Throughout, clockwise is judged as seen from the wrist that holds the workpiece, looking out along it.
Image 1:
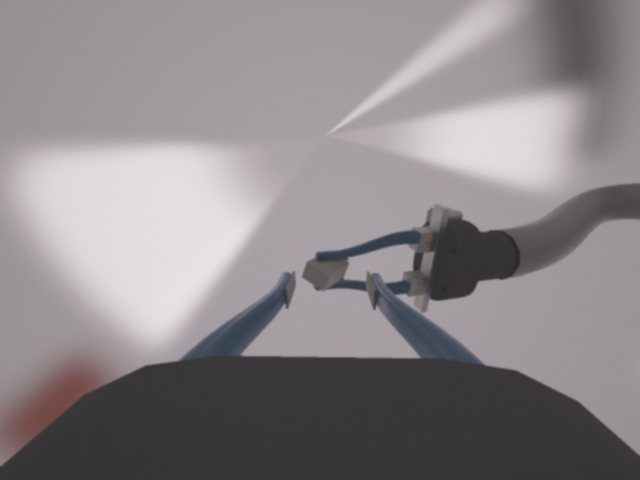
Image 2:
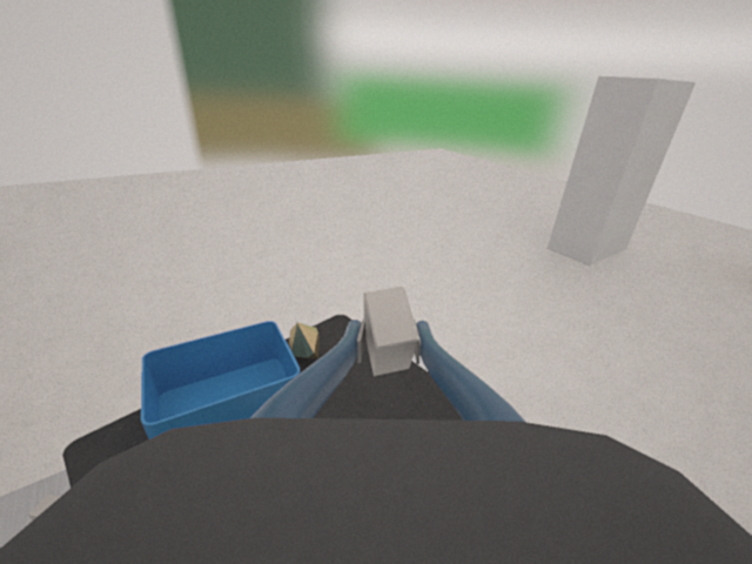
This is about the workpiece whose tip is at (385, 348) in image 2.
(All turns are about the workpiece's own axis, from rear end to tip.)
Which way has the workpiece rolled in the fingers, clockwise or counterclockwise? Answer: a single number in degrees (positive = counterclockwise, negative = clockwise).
14
